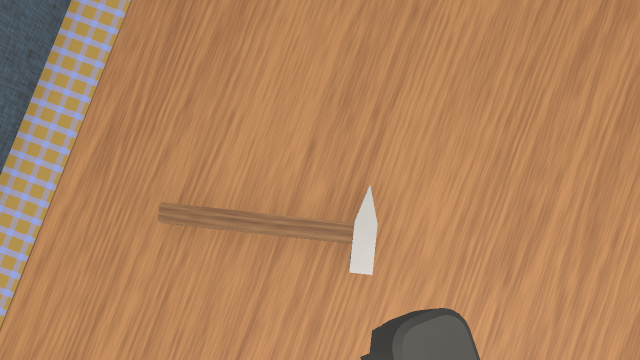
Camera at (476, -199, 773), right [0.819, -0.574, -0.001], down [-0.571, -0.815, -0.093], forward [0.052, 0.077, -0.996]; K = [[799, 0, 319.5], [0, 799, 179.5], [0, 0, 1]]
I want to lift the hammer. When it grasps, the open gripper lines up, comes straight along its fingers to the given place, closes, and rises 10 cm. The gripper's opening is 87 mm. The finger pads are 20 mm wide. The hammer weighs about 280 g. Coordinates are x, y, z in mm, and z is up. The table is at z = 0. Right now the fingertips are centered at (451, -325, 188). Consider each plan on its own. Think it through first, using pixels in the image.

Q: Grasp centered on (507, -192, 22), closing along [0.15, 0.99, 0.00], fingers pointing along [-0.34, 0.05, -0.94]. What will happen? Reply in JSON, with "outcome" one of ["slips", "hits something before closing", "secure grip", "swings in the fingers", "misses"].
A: Open fingertips: (323, 187) and (365, 271)
Their height above the table: 22 mm
Way in: a finger hits the hammer at (373, 267).
Answer: {"outcome": "hits something before closing"}

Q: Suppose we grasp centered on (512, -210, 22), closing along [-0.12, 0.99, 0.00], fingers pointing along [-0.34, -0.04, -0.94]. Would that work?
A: Open fingertips: (328, 208) and (391, 277)
Their height above the table: 22 mm
Way in: clear.
The fingers overlap it by 3 mm from their tips.
They meet a corner or a slope.
That's too steep for friction to hold.
Answer: No

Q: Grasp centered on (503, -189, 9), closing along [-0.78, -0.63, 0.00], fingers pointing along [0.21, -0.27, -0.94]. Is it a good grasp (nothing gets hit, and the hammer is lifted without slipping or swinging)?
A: Open fingertips: (325, 273) and (350, 185)
Their height above the table: 9 mm
Way in: clear.
The fingers overlap it by 12 mm from their tips.
Width at the pads: 22 mm
Once gripped, the pads press on it head-on.
Weight: about 280 g
Center of mass: (350, 235)
The pads can hold that.
Answer: Yes.

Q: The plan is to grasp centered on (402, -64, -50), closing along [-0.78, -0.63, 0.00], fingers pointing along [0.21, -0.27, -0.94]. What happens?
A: Open fingertips: (175, 229) and (200, 148)
Their height above the table: -50 mm
Way in: a finger hits the table at (166, 127).
Answer: A finger hits the table on the way in.
